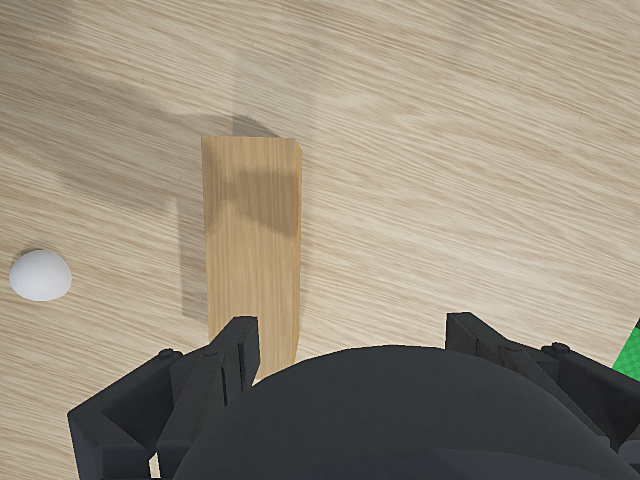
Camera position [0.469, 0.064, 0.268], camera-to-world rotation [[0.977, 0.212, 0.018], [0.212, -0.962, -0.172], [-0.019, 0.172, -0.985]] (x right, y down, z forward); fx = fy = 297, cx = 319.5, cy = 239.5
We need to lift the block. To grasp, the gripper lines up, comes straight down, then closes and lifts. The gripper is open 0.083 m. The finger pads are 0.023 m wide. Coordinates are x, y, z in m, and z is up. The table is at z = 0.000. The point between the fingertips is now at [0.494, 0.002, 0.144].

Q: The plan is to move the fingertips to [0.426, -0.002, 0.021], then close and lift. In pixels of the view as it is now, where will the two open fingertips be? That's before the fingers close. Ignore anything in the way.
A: [212, 255] and [309, 253]

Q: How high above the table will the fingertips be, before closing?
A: 0.021 m

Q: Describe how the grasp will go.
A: It's held firmly, and lifts cleanly.

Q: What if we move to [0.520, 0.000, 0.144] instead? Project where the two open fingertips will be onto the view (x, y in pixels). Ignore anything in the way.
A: [313, 355] and [498, 353]

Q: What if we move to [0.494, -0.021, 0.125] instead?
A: [259, 362] and [417, 359]
